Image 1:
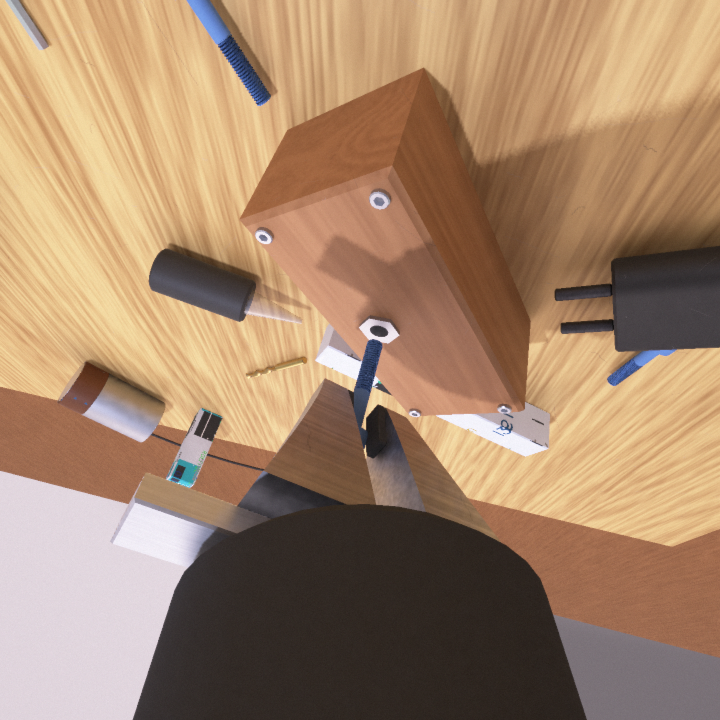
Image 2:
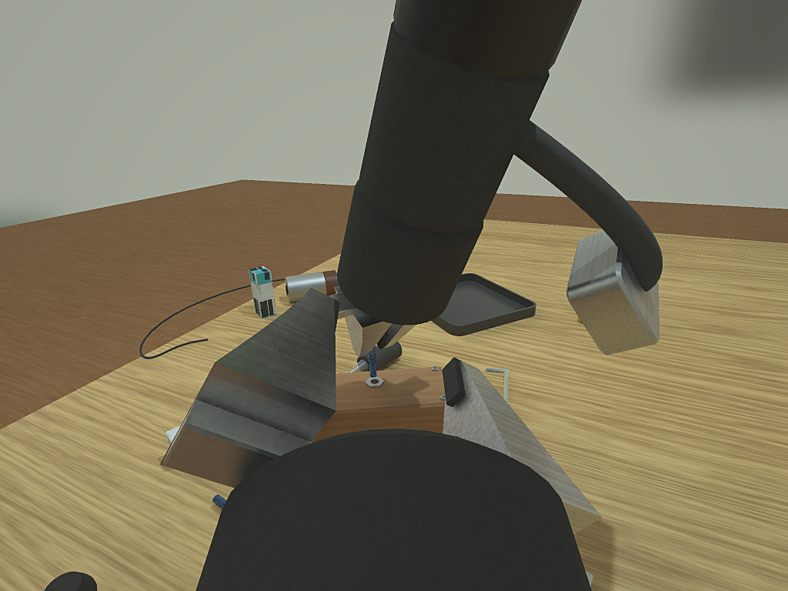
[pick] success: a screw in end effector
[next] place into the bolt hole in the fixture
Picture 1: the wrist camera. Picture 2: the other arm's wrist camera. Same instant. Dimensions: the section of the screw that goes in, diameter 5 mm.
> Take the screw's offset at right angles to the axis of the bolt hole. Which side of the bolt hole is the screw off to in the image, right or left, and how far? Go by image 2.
Left, 0.7 mm
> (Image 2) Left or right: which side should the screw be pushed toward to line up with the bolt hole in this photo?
right
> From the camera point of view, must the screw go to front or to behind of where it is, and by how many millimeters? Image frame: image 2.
To front, 0.7 mm
